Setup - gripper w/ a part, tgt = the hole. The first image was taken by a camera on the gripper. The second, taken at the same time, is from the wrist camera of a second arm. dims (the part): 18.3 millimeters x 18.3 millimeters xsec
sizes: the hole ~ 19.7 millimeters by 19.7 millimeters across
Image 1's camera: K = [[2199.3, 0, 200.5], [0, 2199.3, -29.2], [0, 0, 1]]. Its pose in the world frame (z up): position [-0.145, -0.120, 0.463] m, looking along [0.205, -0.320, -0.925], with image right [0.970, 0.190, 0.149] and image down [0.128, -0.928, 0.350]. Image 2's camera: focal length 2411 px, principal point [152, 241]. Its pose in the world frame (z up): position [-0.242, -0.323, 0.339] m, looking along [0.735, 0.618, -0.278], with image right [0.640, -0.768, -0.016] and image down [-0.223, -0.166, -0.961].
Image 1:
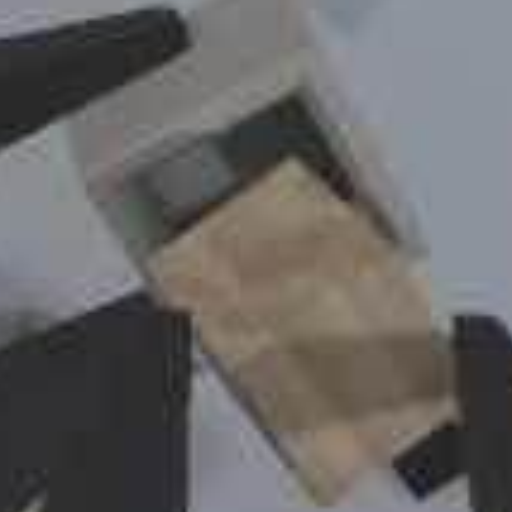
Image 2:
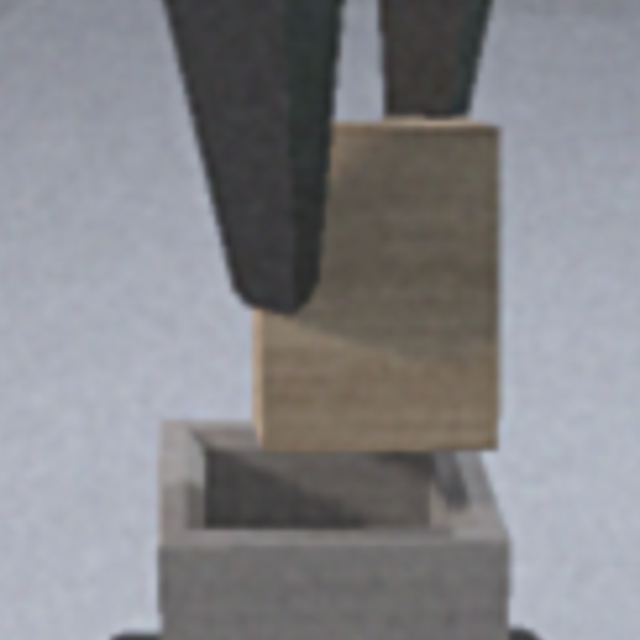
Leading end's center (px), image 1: [261, 277]
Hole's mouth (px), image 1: [259, 217]
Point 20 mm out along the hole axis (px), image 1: [295, 314]
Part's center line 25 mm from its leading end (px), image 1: [357, 381]
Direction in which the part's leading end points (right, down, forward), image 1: [-0.32, -0.25, 0.91]
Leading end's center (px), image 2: [369, 433]
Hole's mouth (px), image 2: [323, 474]
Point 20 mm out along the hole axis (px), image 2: [324, 242]
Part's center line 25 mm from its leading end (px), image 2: [369, 125]
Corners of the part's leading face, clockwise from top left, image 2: [251, 417], [466, 415], [499, 451], [263, 453]
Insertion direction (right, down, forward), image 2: [0.02, 0.96, 0.28]
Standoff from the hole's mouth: 0.5 cm
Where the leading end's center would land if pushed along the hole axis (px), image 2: [369, 485]
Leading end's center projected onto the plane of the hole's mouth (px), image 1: [253, 256]
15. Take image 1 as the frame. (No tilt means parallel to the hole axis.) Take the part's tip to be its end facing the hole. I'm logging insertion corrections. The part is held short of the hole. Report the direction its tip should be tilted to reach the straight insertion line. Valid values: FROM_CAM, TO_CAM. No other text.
TO_CAM
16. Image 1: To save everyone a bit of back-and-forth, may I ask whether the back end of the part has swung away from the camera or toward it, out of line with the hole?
Toward
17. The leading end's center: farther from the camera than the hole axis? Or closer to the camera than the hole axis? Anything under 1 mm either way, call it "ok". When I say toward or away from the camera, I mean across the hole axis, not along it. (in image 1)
Farther
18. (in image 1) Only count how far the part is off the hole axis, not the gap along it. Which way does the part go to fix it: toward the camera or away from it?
Toward the camera, 4 mm.
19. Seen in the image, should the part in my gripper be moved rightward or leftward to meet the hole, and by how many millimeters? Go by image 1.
Rightward, 2 mm
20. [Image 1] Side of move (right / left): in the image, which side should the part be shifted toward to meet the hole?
Right
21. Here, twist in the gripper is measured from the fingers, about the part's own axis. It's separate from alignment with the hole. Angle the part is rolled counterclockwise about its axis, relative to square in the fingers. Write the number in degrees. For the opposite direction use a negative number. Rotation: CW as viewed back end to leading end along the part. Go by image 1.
32
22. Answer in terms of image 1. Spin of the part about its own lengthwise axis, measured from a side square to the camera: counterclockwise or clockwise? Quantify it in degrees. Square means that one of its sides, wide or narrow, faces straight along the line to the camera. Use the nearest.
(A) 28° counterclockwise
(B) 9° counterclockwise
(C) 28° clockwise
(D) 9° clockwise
D
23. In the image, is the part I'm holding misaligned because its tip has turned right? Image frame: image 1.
No
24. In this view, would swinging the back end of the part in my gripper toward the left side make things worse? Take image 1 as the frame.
No
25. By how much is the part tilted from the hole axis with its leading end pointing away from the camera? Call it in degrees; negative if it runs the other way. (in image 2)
-12
